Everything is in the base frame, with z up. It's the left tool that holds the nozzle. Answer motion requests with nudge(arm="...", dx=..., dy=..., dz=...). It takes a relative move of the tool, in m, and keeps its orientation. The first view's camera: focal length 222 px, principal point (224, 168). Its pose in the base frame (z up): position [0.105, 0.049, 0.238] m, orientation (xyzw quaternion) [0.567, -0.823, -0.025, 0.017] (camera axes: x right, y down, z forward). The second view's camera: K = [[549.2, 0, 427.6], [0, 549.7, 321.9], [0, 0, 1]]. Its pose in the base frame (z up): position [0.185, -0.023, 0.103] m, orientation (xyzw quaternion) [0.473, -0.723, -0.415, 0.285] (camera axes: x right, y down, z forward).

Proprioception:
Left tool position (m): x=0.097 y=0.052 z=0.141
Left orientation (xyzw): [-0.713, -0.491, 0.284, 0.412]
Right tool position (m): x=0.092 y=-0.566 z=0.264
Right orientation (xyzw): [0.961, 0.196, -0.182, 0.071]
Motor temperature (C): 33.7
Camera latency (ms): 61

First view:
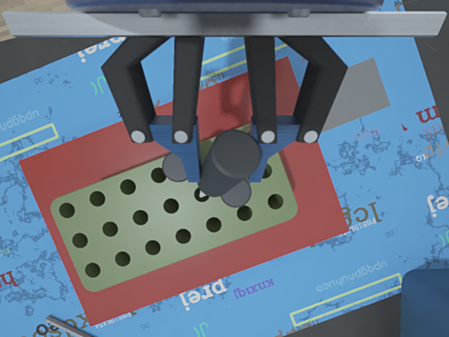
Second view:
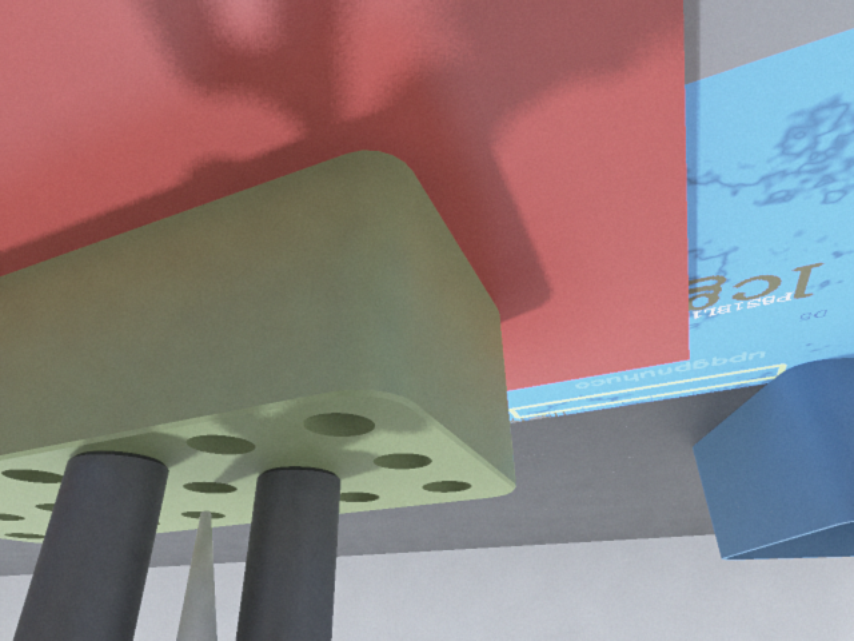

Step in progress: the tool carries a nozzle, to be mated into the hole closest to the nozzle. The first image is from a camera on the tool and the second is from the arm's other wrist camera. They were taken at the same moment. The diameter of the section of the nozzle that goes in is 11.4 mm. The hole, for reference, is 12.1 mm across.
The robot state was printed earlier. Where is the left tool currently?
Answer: x=0.097 y=0.052 z=0.141
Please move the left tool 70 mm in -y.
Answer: nudge(arm="left", dx=0.000, dy=-0.070, dz=0.000)
